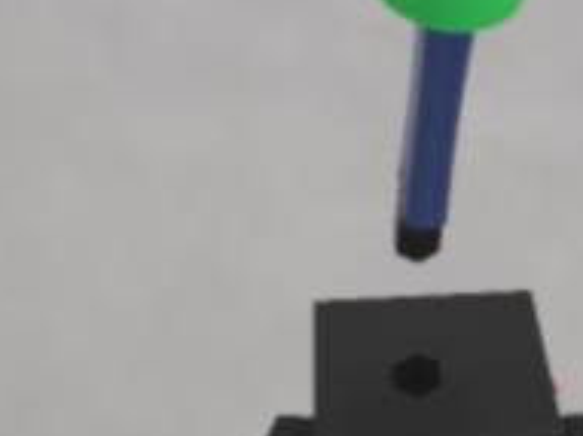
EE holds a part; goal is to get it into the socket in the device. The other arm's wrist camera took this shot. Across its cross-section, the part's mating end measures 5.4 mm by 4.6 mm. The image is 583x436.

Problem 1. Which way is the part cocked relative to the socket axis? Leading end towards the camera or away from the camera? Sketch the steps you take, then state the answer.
If it were straight, the part would be seen about 45° from end-on
It's seen about 40° from end-on
Its back end leans 45 - 40 = 5° towards the camera, so its leading end points away from the camera
Answer: Away

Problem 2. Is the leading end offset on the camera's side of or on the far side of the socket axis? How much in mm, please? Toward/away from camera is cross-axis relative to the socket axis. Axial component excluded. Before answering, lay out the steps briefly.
Leading end at (415, 245), socket at (416, 373)
Gap along the axis ≈ 12.0 mm
Pushed straight in, it lands at (414, 323)
Its miss has a component of 50.4 px away from the camera
Scale that way ≈ 7.48 px/mm
Offset = 50.4 / 7.48 = 6.7 mm
Answer: 6.7 mm to the far side
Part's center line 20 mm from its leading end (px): (433, 102)
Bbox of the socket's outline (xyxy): [391, 352, 441, 396]
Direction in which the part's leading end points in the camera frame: [-0.08, 0.77, 0.64]
